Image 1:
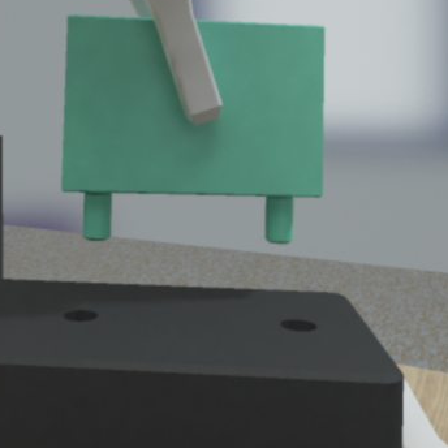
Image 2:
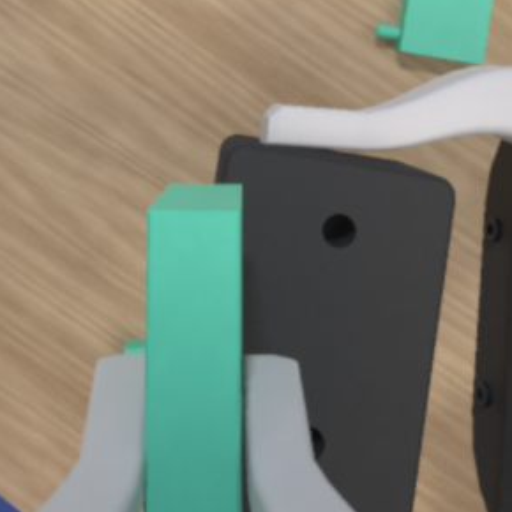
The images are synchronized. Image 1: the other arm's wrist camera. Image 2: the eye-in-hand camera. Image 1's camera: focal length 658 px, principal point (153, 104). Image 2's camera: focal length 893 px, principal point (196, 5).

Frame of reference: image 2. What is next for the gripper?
Tilt the held piece's rear end 3 deg to the right, pivoting on its leading end. Roll it 9 deg clockwise, as seen from its rear end. Move the held piece 17.0 mm to the right and 7.3 mm away from the viewer. Then slide it straight in.

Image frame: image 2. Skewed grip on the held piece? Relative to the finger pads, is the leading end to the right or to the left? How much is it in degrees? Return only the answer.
3 deg right

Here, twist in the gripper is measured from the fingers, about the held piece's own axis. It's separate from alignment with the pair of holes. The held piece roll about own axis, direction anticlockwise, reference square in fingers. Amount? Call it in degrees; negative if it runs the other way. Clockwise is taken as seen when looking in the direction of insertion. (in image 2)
0
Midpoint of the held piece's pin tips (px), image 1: (188, 240)
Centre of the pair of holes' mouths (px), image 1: (188, 320)
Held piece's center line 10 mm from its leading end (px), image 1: (190, 185)
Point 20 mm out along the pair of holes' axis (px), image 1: (190, 189)
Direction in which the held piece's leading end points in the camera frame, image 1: [-0.03, 1.00, -0.06]
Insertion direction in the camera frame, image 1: [-0.02, 1.00, 0.00]
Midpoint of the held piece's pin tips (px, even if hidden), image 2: (208, 334)
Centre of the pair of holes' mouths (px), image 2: (323, 336)
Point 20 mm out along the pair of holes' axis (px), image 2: (344, 377)
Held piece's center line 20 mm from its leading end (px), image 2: (201, 376)
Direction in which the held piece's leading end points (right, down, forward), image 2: [0.06, 0.10, 0.99]
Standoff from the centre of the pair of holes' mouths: 8.3 mm
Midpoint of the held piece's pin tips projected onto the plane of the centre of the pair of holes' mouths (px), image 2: (207, 320)
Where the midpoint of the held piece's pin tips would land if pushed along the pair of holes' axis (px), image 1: (187, 287)

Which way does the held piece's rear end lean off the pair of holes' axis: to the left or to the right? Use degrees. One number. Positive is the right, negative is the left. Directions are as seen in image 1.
0
